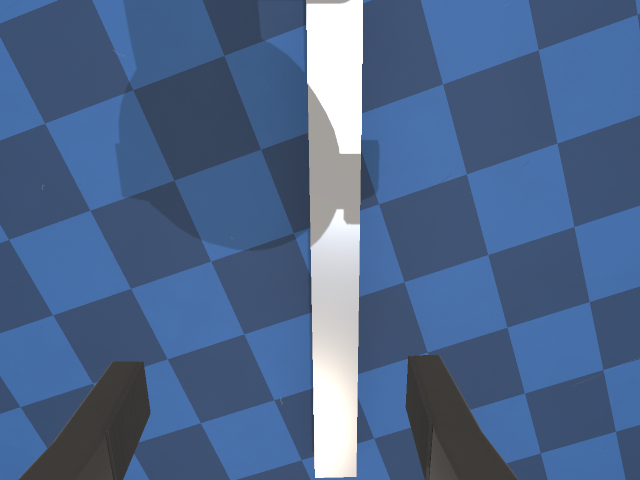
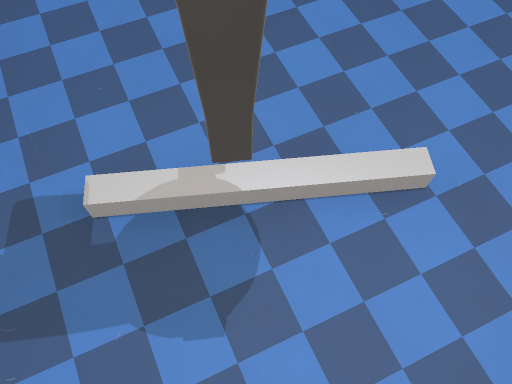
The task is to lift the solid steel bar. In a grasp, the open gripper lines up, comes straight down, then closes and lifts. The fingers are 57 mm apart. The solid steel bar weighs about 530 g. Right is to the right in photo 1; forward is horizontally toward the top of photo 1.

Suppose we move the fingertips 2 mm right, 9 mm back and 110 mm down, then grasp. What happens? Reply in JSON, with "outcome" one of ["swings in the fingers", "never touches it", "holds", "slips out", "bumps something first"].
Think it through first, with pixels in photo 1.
Open fingertips: [227, 246] and [365, 243]
Their height above the table: 8 mm
Way in: clear.
The fingers overlap it by 9 mm from their tips.
Width at the pads: 20 mm
Once gripped, the pads press on it head-on.
Weight: about 530 g
Center of mass: [334, 266], 9 mm horizontally from the middle of where it's gripped
The pads can hold that.
Answer: {"outcome": "holds"}

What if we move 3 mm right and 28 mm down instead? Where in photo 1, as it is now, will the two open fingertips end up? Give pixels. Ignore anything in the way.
[185, 325] and [399, 321]

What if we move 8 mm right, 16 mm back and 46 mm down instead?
[219, 342] and [405, 338]
